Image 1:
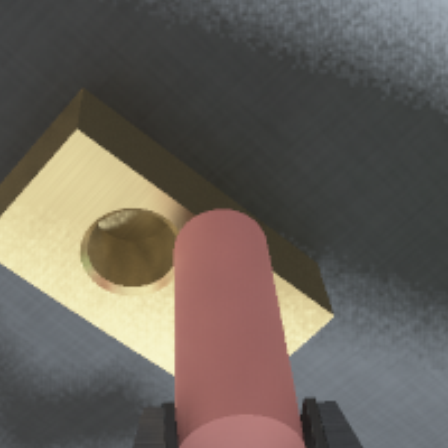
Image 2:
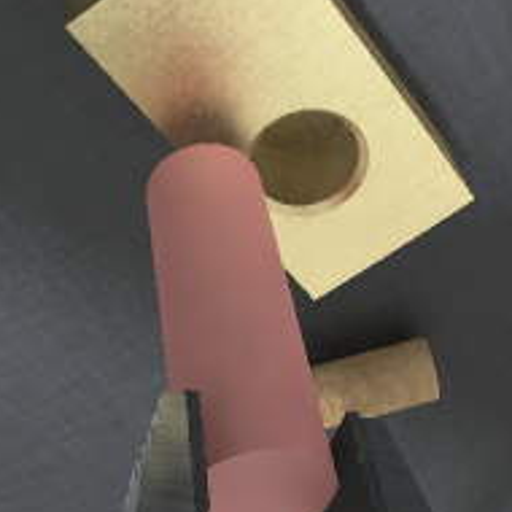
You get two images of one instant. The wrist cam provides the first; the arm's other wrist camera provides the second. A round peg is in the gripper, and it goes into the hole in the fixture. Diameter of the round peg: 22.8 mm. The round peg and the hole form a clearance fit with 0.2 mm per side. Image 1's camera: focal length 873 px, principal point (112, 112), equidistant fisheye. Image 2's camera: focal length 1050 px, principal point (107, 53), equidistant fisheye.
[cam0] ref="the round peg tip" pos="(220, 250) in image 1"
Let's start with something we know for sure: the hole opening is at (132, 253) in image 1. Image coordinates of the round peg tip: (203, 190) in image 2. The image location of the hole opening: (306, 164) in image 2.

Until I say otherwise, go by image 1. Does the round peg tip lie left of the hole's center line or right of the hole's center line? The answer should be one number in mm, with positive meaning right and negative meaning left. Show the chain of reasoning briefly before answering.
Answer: Tip at (220, 250), hole at (132, 253)
Gap along the axis ≈ 7.3 mm
Pushed straight in, it lands at (218, 235)
Its miss has a component of 86.8 px right
Scale that way ≈ 3.97 px/mm
Offset = 86.8 / 3.97 = 21.9 mm
=> +21.9

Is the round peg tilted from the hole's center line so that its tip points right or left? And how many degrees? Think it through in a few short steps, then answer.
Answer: Tip at (220, 250)
50 mm back along its center line: (233, 377)
If it were straight, that would be at (241, 386)
The difference has a component of 8.4 px left
At about 5.12 px/mm, that's 8.4 / 5.12 = 1.6 mm
Its back end leans asin(1.6 / 50) = 2° that way, so its tip points right
=> 2° right

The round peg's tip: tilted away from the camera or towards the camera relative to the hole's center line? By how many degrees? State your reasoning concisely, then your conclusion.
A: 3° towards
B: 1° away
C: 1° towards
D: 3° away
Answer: If it were straight, the round peg would be seen about 33° from end-on
It's seen about 30° from end-on
Its back end leans 33 - 30 = 3° towards the camera, so its tip points away from the camera
=> D

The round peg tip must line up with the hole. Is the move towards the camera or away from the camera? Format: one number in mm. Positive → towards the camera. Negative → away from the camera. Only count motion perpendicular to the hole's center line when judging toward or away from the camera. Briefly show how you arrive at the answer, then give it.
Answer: Image 1: tip at (220, 250), hole at (132, 253)
Image 2: tip at (203, 190), hole at (306, 164)
Let g be the gap along the axis, d the offset away from image 1's camera, and s the offset to the right in image 1
s ≈ 21.9 mm
In image 1 it looks -0.7 mm out along the axis: 0.54 g + 0.84 d - 0.08 s = -0.7
In image 2 it looks -1.5 mm out along the axis: 0.57 g - 0.73 d - 0.38 s = -1.5
Solving: g = 7.4 mm, d = -3.5 mm
=> -3.5
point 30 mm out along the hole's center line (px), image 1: (132, 325)
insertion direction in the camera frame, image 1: [0.02, -0.40, 0.92]
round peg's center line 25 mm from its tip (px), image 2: (219, 274)
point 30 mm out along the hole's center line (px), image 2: (335, 253)
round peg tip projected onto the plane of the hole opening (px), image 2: (200, 170)
